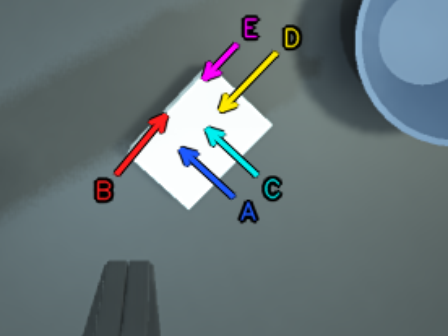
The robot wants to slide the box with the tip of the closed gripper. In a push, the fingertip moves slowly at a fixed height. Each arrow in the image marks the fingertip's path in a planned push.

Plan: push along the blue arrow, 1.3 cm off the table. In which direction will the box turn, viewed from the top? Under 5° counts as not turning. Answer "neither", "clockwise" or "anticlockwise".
clockwise
